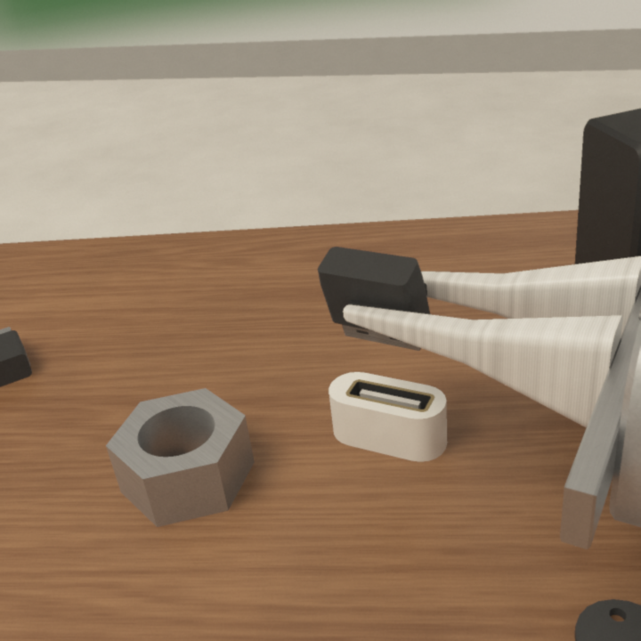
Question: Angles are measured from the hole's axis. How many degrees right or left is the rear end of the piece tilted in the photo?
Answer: 8° left.
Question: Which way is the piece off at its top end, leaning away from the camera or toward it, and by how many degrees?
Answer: Toward the camera, 14°
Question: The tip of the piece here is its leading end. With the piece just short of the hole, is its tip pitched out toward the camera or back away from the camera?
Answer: Back away from the camera
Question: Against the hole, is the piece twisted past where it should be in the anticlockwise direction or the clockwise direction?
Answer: clockwise
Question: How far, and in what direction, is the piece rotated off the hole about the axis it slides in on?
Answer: 3 degrees clockwise
